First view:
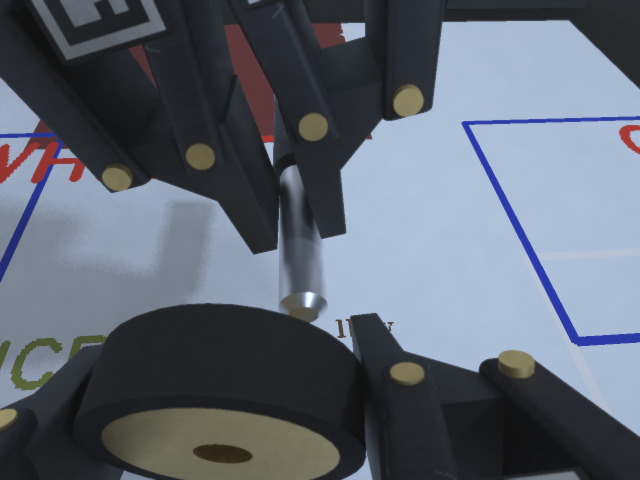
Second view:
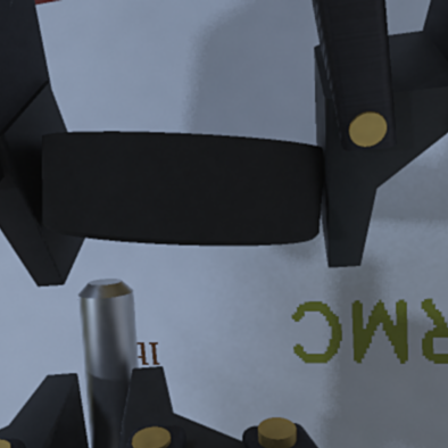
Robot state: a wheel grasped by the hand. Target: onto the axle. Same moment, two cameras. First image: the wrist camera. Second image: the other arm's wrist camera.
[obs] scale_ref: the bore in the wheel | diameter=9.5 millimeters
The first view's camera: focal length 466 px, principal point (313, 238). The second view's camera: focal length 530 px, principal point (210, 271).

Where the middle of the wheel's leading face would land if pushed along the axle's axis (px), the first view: (239, 333)
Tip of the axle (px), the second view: (105, 281)
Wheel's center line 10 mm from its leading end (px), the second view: (184, 170)
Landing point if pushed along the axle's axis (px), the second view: (185, 275)
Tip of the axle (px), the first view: (303, 315)
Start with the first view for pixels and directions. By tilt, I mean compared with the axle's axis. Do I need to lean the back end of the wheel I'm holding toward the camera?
Yes.
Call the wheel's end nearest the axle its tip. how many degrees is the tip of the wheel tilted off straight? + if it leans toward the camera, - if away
+2°
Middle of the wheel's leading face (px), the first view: (236, 371)
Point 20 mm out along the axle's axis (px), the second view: (95, 159)
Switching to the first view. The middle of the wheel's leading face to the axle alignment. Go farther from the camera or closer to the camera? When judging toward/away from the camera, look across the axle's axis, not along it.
Closer
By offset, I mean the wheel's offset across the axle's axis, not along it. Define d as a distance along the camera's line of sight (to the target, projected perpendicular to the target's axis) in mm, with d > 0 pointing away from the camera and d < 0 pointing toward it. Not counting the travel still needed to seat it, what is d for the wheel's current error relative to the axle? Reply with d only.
6.5
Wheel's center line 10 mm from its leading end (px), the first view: (227, 428)
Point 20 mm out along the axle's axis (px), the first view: (307, 424)
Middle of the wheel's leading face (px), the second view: (182, 230)
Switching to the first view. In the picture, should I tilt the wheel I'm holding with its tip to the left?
Yes
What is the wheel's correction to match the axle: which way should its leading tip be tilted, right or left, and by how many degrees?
Left, 4 degrees
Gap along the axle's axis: 7.8 mm
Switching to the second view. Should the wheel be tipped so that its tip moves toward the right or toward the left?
Its tip should move toward the right.
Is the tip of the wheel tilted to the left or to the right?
The tip is tilted to the left.
